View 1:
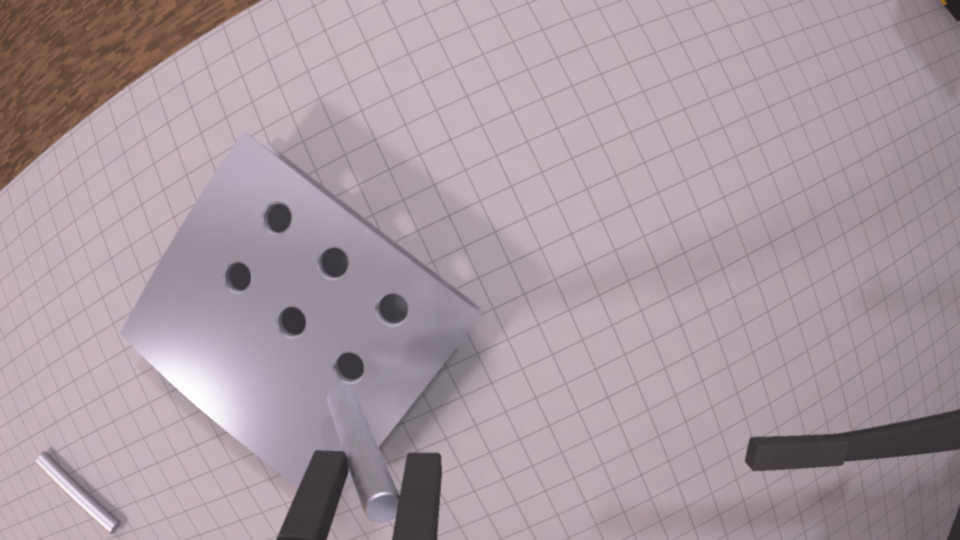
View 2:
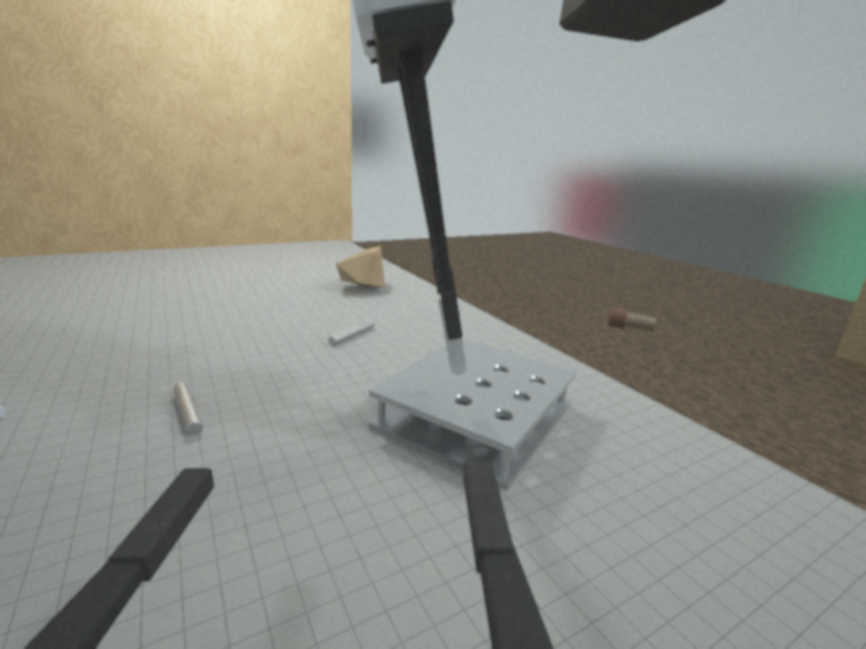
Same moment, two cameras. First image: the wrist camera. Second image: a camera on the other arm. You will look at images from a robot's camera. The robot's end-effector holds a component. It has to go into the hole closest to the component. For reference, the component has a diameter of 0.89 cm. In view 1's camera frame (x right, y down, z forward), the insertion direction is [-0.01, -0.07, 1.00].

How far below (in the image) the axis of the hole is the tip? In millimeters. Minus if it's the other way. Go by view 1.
4.4
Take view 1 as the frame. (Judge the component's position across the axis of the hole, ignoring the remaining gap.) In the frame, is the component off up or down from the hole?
down
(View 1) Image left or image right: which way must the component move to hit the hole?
Image left
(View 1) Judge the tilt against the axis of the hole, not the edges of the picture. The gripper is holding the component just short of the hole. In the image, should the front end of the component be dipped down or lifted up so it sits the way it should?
down
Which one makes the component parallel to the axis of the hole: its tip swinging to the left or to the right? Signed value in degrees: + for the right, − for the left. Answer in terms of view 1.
22.0
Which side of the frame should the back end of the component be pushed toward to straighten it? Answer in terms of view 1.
Left
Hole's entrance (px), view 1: [349, 367]
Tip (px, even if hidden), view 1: [341, 396]
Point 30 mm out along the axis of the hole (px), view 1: [326, 391]
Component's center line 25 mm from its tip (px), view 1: [357, 440]
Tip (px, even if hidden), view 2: [458, 369]
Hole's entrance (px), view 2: [463, 400]
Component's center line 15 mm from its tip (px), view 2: [455, 351]
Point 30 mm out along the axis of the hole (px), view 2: [467, 352]
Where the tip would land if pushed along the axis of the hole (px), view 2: [456, 401]
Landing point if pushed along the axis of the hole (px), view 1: [355, 380]
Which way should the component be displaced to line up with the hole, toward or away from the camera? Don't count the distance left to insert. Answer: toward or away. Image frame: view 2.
away
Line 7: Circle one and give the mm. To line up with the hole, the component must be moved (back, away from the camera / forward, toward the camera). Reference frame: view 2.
Back, away from the camera, 2.7 mm
